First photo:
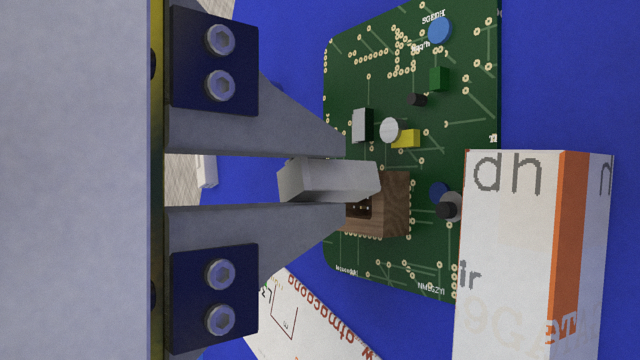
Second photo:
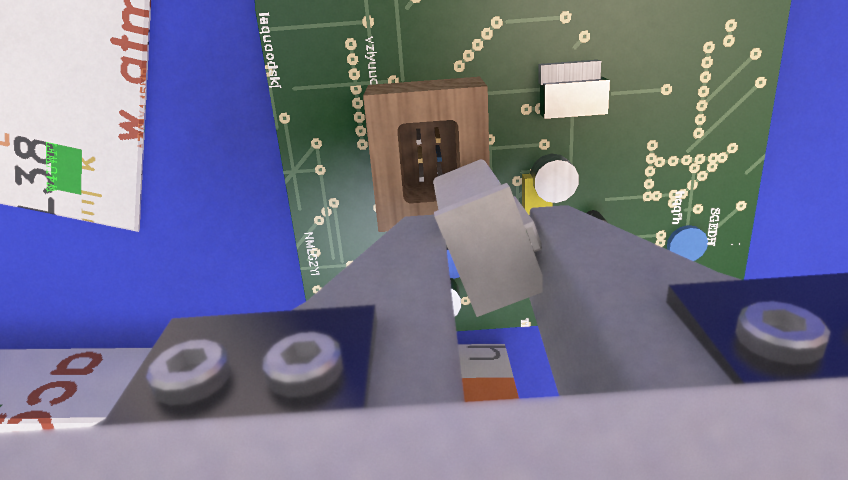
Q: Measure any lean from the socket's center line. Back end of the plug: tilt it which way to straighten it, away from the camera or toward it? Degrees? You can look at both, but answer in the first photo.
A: Toward the camera, 5°

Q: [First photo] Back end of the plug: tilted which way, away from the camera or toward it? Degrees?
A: Away from the camera, 5°

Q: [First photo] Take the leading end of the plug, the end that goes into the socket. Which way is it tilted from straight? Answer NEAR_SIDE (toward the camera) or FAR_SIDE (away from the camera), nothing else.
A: NEAR_SIDE

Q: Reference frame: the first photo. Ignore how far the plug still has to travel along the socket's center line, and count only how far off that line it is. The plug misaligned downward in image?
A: No

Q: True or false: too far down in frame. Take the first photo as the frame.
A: False

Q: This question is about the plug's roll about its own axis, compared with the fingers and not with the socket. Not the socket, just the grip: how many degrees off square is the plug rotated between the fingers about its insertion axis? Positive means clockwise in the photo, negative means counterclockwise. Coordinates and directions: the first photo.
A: -18°

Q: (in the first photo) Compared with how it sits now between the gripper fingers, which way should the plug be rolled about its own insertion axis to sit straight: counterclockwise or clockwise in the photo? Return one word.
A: clockwise

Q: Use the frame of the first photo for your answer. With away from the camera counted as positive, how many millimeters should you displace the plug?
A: 6.6 mm

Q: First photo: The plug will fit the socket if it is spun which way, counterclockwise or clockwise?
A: clockwise

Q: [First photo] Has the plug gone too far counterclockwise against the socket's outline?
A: Yes

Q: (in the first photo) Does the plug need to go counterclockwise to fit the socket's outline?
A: No
